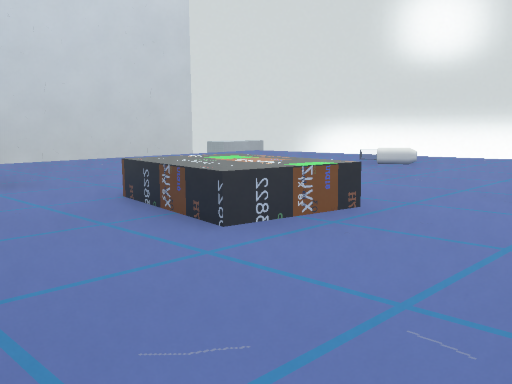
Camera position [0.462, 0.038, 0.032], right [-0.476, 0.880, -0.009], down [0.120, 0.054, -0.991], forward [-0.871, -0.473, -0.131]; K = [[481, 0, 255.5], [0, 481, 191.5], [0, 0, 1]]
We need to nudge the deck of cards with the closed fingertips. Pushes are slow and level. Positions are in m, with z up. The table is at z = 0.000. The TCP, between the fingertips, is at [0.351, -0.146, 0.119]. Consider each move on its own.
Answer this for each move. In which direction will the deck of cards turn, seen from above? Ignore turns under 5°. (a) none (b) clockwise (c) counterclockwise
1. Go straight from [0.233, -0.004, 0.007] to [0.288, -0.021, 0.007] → b
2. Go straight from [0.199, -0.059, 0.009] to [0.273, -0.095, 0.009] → c
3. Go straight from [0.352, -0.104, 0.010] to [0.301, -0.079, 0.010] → a
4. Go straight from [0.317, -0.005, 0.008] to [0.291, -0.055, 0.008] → a
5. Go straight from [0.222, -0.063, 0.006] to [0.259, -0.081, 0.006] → c
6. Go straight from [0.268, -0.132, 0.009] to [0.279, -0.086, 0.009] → a
